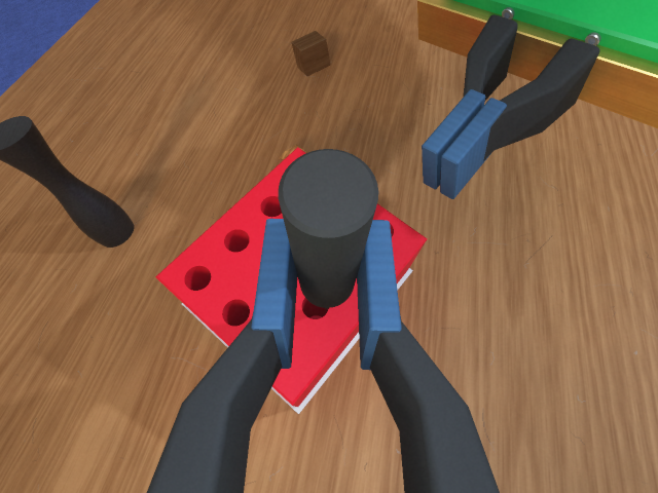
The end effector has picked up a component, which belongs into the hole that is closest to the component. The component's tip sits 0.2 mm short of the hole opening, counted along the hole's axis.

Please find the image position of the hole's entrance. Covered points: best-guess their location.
[315, 306]
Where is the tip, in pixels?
[326, 307]
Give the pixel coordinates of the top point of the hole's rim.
[315, 293]
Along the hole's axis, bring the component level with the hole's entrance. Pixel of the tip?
[326, 307]
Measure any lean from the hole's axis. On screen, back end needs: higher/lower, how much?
Higher, 3°
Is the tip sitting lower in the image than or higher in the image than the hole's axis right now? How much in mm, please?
0.6 mm lower
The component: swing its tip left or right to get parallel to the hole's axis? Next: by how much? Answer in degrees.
1 degree left
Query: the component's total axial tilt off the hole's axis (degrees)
3
